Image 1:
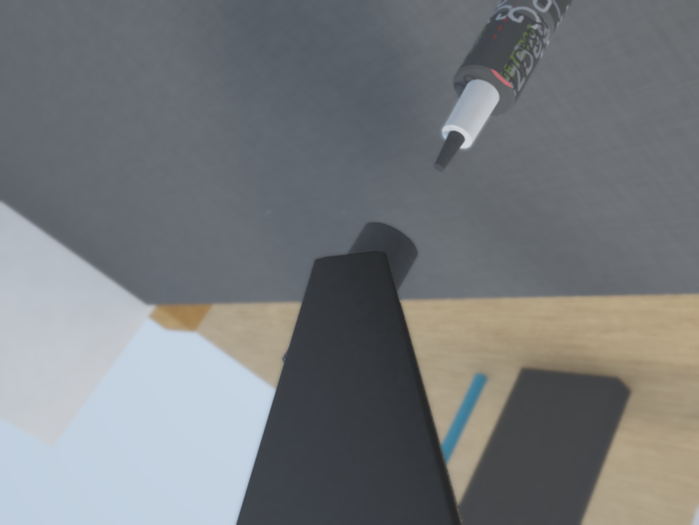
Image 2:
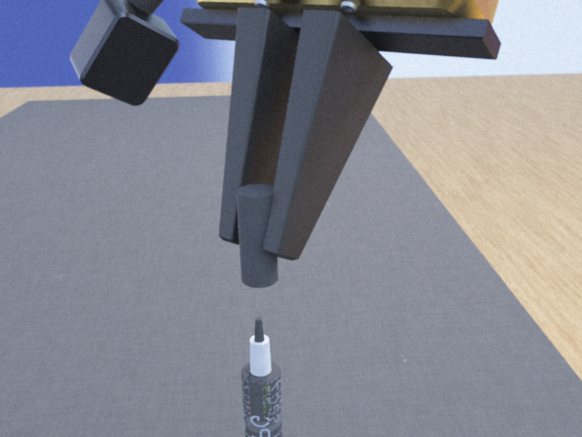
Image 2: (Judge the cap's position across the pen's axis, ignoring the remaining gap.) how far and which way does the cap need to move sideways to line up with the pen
1.1 mm left
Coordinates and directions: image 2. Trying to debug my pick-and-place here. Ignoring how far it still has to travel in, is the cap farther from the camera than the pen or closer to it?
Closer
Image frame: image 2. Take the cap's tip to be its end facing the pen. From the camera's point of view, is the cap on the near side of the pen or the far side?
The near side.
